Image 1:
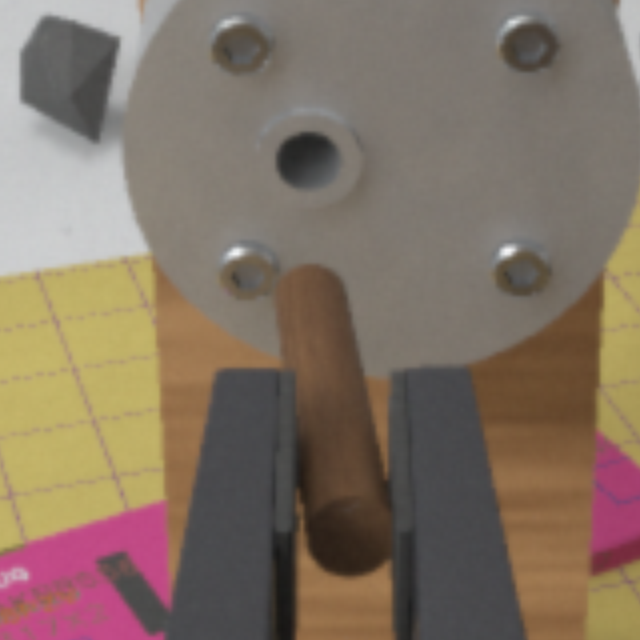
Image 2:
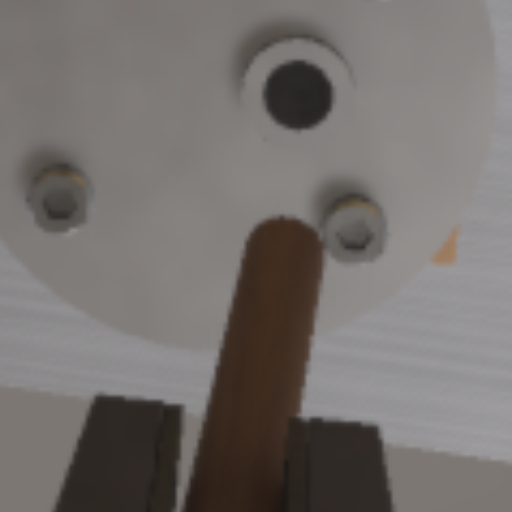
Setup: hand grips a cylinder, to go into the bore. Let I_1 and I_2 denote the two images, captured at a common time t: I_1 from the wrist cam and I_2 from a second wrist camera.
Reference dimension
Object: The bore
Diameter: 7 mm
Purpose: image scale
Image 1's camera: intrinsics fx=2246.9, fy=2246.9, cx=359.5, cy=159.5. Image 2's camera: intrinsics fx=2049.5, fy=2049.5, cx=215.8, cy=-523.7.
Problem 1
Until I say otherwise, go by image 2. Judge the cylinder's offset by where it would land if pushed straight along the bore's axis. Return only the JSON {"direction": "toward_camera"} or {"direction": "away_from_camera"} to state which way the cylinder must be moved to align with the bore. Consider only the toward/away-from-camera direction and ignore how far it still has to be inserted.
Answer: {"direction": "toward_camera"}
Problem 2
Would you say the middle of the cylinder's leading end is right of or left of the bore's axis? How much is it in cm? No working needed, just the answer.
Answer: left, 0.06 cm
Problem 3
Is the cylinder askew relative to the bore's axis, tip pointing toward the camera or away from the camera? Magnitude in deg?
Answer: toward, 7.3°
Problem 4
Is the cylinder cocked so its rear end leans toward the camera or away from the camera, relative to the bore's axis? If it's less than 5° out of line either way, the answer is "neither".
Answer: away
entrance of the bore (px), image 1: [308, 161]
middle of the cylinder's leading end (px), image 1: [310, 297]
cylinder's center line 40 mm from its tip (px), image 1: [346, 506]
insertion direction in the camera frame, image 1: [-0.01, -0.46, 0.89]
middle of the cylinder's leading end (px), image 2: [285, 253]
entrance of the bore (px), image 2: [298, 95]
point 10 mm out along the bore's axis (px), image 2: [296, 131]
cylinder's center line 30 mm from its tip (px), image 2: [238, 484]
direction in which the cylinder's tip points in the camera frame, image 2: [0.14, -0.16, 0.98]
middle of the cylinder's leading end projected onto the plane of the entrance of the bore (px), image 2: [291, 118]
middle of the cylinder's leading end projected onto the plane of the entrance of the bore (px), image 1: [312, 141]
